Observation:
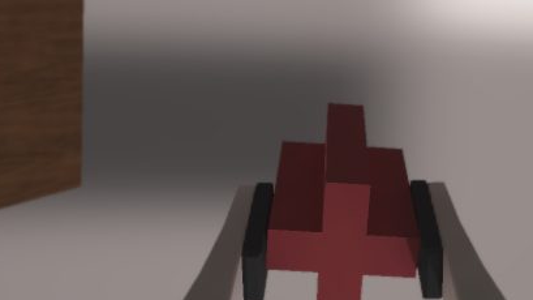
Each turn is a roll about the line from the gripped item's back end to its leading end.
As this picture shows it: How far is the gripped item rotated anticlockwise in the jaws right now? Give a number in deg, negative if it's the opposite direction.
-5

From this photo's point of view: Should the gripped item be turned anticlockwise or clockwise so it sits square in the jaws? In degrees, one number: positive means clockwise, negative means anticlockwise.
-5

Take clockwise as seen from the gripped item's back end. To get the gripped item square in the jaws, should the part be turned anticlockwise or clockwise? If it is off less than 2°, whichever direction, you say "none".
anticlockwise

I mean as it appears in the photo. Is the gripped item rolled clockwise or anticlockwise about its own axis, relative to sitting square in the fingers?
clockwise
